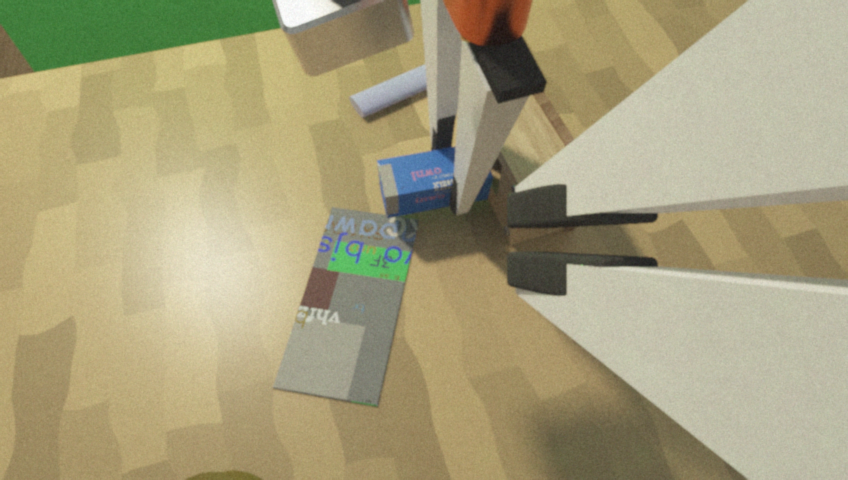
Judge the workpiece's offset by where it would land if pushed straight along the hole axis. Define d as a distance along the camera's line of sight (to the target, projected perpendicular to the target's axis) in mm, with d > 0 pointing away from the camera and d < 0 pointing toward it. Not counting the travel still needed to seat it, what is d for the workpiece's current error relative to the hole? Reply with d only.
3
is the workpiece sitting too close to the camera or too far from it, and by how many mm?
too far from the camera, 3 mm
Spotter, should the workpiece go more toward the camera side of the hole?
Yes
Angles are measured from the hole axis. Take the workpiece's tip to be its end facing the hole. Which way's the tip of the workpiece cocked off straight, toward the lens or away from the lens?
Toward
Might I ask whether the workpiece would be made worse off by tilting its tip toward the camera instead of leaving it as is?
Yes
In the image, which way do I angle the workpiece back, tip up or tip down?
Tip up
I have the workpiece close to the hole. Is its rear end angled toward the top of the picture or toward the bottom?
Top
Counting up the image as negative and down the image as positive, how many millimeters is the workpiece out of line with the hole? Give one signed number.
+3 mm
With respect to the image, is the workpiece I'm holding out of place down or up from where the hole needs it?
down
